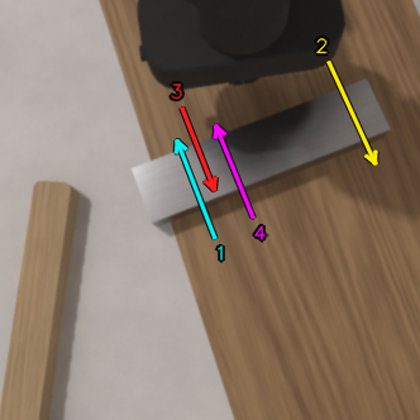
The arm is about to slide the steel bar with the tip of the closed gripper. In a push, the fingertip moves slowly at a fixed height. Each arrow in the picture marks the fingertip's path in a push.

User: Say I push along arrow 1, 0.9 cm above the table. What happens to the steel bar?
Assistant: It slides, and turns clockwise by about 35° (seen from above).
